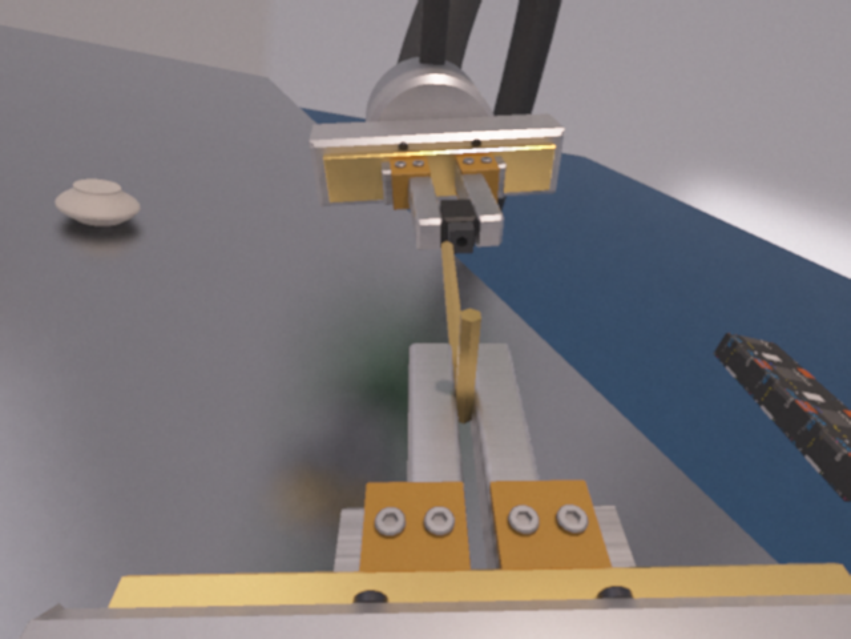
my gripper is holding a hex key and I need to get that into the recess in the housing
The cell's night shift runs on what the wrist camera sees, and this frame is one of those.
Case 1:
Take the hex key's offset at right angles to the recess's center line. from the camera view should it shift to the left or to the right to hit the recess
to the right
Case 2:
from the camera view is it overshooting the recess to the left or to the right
to the left
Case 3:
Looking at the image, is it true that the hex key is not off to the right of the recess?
Yes
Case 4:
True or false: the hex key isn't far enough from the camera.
True
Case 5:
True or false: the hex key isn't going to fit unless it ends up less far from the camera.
False
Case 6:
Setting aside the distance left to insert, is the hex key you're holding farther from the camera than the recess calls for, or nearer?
Nearer
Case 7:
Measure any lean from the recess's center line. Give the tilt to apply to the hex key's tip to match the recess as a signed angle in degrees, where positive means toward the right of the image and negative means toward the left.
-2.1°
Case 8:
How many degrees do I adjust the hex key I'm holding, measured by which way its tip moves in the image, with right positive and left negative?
-2.1°
